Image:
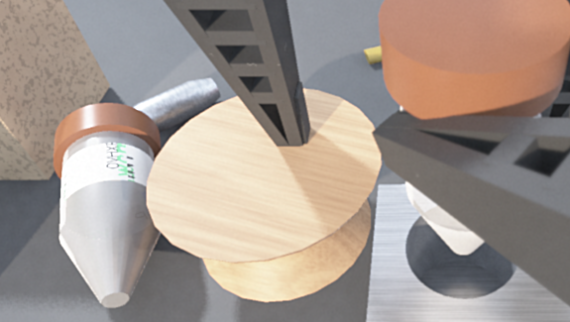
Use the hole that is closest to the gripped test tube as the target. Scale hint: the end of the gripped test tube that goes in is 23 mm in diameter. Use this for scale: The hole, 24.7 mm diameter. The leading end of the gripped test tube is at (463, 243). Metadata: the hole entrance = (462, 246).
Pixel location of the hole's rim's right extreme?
(519, 250)
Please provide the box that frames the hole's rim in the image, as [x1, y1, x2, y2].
[405, 201, 520, 298]
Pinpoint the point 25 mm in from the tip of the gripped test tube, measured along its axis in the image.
(467, 166)
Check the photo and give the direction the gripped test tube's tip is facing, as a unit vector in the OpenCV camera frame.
[0.03, 0.71, 0.71]
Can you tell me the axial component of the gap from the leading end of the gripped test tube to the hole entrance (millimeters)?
0.2 mm
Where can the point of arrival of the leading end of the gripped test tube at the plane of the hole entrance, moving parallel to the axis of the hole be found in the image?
(463, 243)
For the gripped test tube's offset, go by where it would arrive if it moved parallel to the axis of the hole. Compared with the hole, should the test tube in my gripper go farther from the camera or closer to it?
It should go closer to the camera.
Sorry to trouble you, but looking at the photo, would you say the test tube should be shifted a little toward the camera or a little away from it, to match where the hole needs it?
toward
